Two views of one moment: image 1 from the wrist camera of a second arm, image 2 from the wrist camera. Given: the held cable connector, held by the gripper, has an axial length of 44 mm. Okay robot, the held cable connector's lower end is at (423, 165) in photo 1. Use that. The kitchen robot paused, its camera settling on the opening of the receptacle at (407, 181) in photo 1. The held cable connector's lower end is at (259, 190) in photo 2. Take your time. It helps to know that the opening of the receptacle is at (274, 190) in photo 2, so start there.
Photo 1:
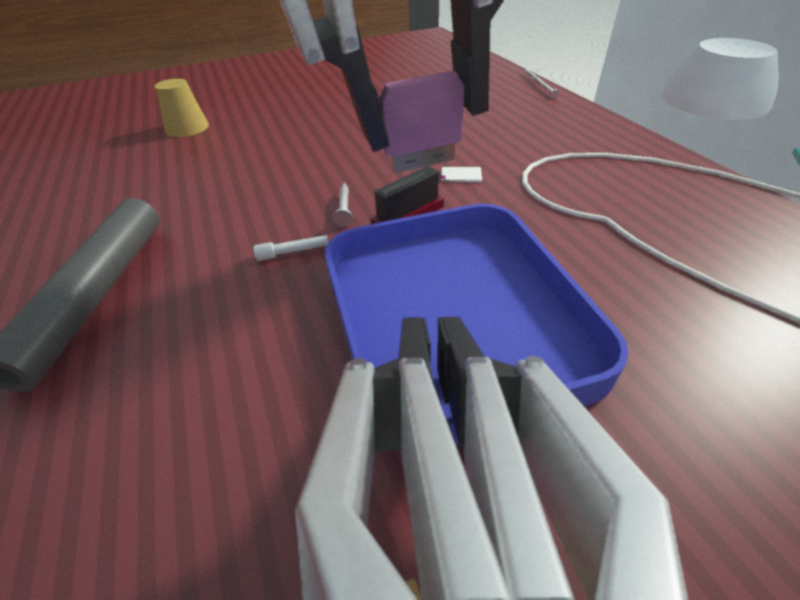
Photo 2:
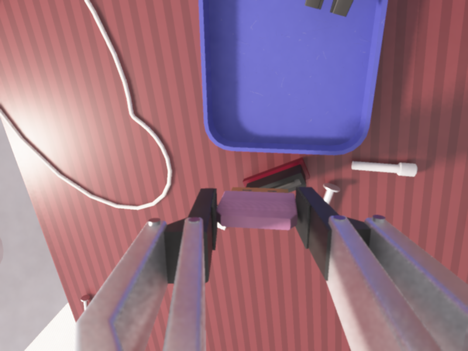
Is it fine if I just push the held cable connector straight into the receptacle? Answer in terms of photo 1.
No. Tilt the held cable connector's tail end 4° to the far side, pivoting on its leading end. Turn it 24° counterclockwise, as seen from its tail end. Move the held cable connector 9 mm left. Then slide it straight in.
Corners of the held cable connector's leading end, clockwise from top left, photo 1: (391, 170), (451, 156), (454, 160), (394, 174)
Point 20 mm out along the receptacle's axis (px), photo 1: (406, 146)
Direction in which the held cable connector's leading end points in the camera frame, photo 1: [0.06, 0.66, 0.75]
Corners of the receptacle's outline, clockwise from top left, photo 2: (248, 195), (298, 177), (301, 184), (251, 201)
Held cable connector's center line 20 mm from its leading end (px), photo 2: (258, 203)
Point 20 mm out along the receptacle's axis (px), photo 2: (272, 203)
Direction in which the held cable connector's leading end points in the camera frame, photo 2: [0.13, -0.30, 0.94]
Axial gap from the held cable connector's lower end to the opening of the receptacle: 9 mm
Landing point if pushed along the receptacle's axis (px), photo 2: (261, 185)
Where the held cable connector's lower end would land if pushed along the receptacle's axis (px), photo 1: (423, 181)
